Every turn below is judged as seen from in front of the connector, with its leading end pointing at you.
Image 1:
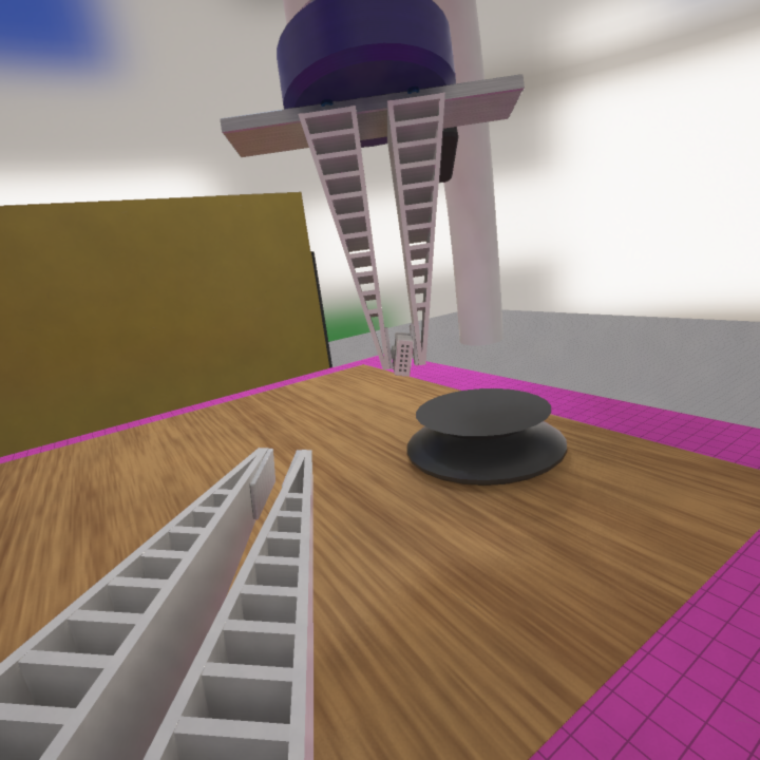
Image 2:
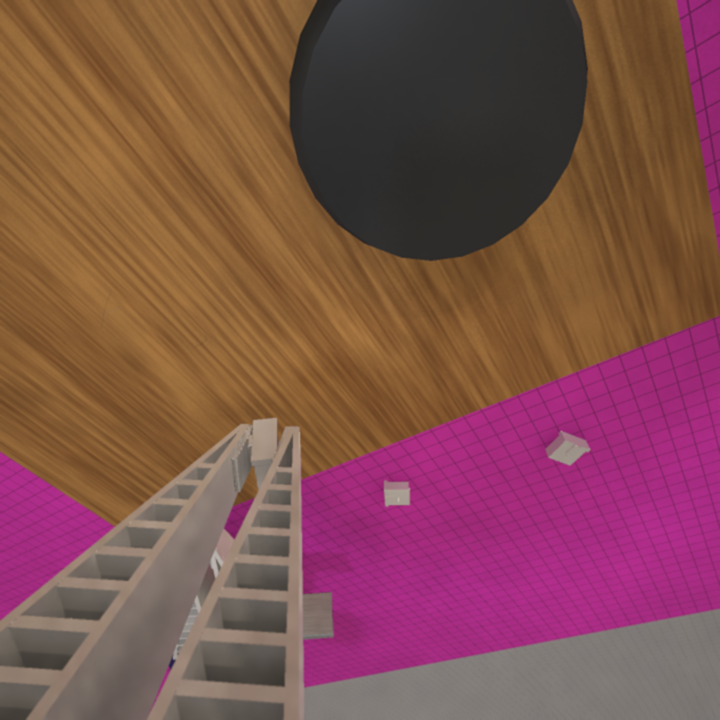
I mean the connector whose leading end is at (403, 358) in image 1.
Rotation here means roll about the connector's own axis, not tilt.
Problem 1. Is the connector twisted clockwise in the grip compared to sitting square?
Yes

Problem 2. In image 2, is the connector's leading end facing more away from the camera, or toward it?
Away
